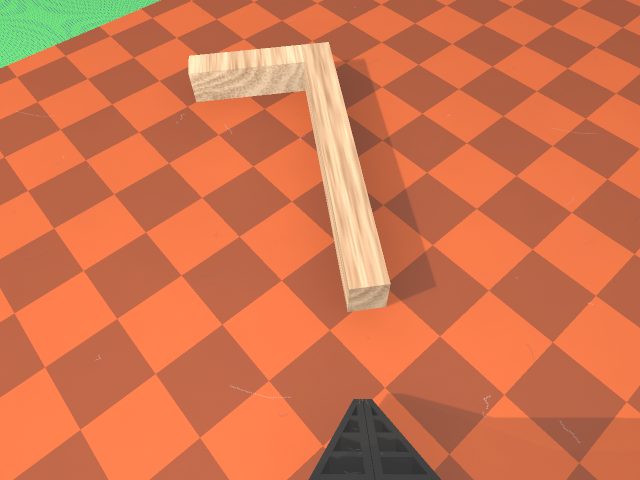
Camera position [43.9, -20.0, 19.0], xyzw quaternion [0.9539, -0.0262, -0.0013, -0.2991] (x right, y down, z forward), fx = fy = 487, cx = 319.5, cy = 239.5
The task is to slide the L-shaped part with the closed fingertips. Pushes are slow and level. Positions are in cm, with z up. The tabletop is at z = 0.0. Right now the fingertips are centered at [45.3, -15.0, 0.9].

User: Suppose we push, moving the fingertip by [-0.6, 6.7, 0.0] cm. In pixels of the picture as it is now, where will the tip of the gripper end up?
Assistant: [333, 255]

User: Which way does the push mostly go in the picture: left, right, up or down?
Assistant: up

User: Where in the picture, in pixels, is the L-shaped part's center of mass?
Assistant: [309, 129]

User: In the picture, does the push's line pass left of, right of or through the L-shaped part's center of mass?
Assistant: Through it

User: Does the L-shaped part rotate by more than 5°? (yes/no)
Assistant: no
